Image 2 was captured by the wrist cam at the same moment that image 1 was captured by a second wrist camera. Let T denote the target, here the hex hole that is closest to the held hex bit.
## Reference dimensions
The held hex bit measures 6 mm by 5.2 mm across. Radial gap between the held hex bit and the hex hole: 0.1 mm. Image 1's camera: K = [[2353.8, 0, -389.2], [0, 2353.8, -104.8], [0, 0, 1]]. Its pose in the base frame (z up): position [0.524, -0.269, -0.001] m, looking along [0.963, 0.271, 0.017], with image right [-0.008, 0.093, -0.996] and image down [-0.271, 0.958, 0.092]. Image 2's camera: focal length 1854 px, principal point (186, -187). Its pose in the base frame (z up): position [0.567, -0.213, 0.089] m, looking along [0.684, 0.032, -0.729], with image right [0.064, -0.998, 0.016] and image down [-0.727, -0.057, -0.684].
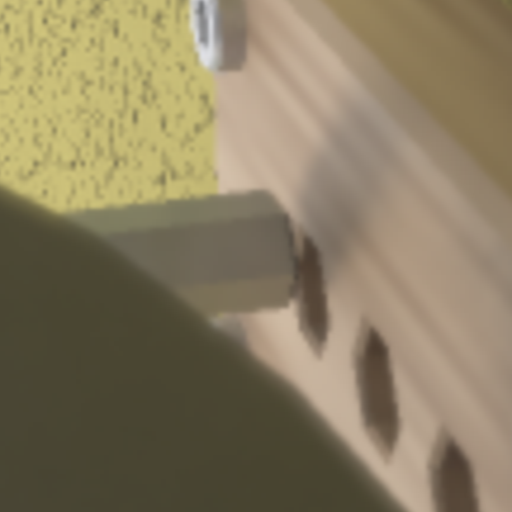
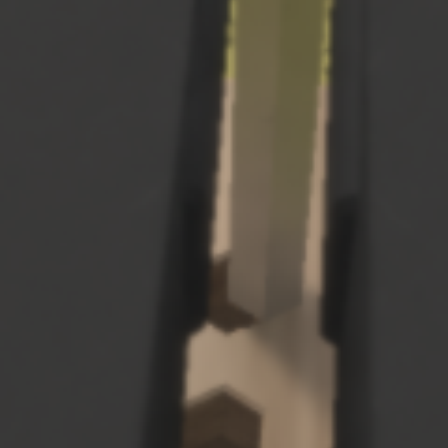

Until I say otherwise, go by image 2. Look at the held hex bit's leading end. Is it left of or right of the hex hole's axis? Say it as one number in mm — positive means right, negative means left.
2.5
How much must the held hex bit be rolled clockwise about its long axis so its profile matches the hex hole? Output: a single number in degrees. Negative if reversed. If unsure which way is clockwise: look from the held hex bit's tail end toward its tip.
-1
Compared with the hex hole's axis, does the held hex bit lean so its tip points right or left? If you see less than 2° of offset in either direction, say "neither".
neither
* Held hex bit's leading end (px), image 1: (283, 247)
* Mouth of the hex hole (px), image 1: (309, 291)
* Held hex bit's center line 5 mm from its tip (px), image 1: (185, 258)
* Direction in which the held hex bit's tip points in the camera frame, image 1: [0.99, -0.12, 0.00]
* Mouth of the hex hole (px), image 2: (229, 292)
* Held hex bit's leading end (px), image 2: (265, 285)
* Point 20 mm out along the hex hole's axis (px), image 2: (239, 138)
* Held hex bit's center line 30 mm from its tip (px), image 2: (278, 42)
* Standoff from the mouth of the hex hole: 1.2 mm
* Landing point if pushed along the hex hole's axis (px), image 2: (264, 293)
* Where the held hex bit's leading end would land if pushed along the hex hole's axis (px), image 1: (308, 245)
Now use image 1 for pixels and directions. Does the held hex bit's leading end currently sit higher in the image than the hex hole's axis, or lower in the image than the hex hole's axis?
Higher
